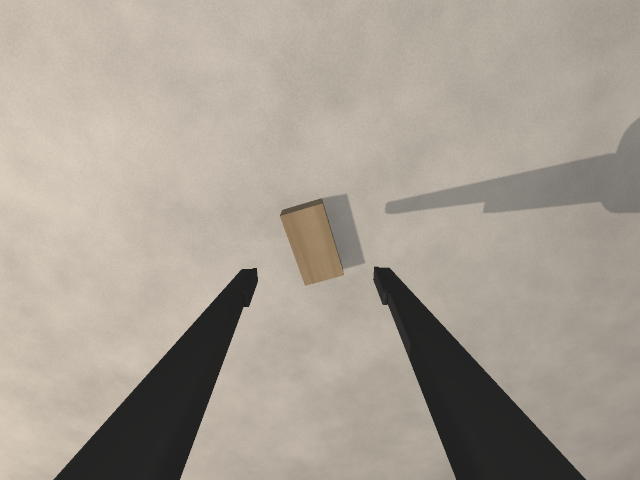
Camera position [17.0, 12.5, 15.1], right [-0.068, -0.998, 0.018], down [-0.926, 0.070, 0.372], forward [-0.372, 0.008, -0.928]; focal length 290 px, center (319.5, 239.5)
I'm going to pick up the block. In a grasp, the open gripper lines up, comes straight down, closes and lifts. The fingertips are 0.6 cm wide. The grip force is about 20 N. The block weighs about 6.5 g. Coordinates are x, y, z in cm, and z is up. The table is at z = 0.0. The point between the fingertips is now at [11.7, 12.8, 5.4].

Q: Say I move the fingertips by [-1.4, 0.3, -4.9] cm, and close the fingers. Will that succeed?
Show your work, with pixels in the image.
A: Open fingertips: [271, 254] and [351, 253]
Their height above the table: 0.5 cm
Way in: clear.
The fingers overlap it by 0.6 cm from their tips.
Width at the pads: 2.4 cm
Once gripped, the pads press on it about 15° from head-on.
Weight: about 6.5 g
Center of mass: [313, 242], 0.7 cm horizontally from the middle of where it's gripped
The pads can hold that.
Answer: Yes.
